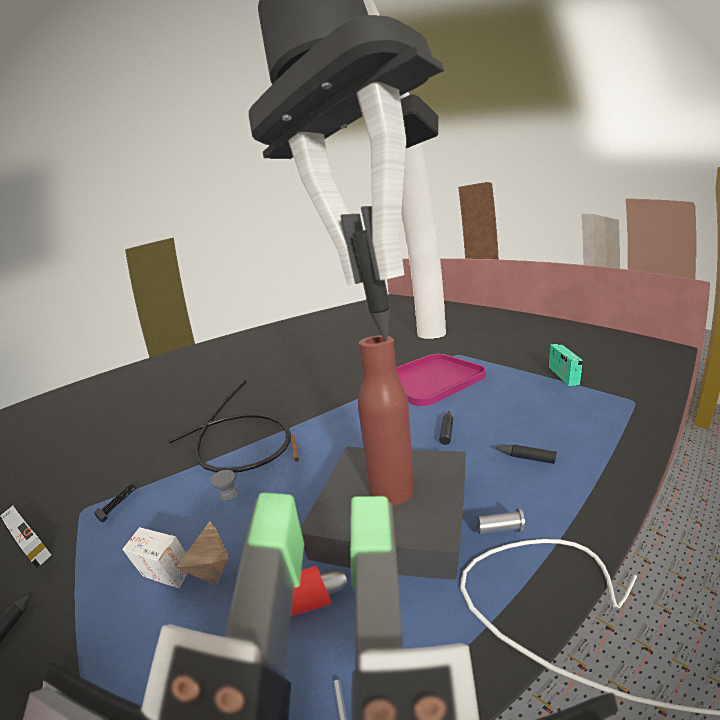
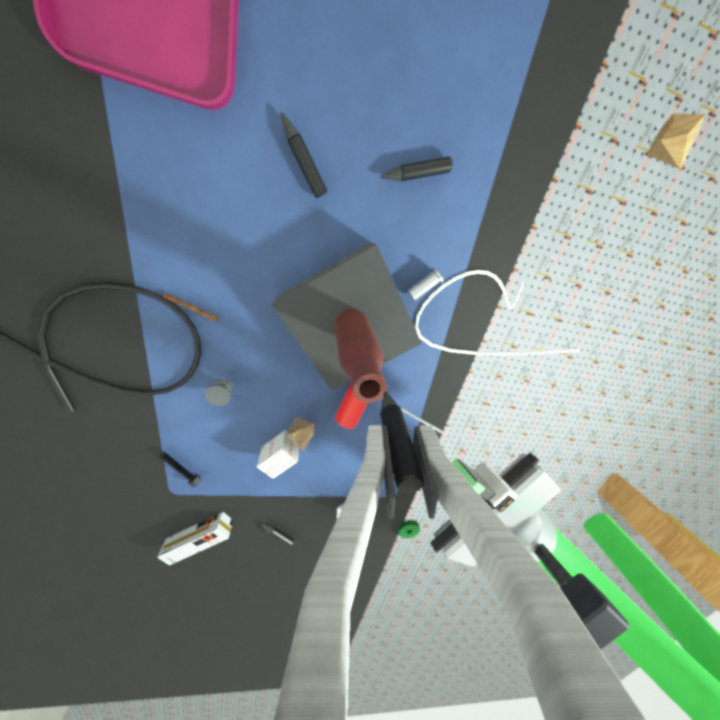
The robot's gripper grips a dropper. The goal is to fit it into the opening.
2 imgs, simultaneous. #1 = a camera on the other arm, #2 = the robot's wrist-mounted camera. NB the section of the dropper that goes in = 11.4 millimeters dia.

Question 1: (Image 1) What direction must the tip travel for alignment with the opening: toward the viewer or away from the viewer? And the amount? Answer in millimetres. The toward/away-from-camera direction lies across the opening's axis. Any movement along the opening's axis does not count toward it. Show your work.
Image 1: tip at [385, 338], opening at [376, 340]
Image 2: tip at [385, 392], opening at [369, 389]
Let g be the gap along the axis, d the offset away from image 1's camera, and s the offset to the right in image 1
s ≈ 5.4 mm
In image 1 it looks 0.3 mm out along the axis: 0.96 g + 0.29 d = 0.3
In image 2 it looks 4.6 mm out along the axis: 0.54 g - 0.74 d - 0.39 s = 4.6
Solving: g = 2.5 mm, d = -7.2 mm
Answer: 7.2 mm away
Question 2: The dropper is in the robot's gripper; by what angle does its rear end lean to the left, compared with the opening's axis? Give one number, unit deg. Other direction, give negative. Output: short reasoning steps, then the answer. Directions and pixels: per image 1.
Tip at [385, 338]
50 mm back along its center line: [367, 249]
If it were straight, that would be at [375, 247]
The difference has a component of 8.5 px to the left
At about 1.93 px/mm, that's 8.5 / 1.93 = 4.4 mm
Its rear end leans asin(4.4 / 50) = 5° that way, so its tip points to the right
Answer: +5
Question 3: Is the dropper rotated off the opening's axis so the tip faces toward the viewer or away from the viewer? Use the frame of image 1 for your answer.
away
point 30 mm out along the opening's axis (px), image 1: [370, 288]
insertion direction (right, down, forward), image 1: [0.12, 0.93, 0.33]
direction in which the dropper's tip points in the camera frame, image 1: [0.21, 0.90, 0.38]
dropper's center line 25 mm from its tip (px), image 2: [393, 423]
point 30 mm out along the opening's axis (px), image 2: [379, 421]
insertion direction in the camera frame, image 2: [-0.12, -0.43, 0.89]
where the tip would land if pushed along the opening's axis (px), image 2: [384, 390]
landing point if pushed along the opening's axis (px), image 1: [386, 342]
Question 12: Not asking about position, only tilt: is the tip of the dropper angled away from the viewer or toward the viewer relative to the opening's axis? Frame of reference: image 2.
toward
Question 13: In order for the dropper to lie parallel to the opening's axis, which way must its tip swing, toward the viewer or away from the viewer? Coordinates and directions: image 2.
away
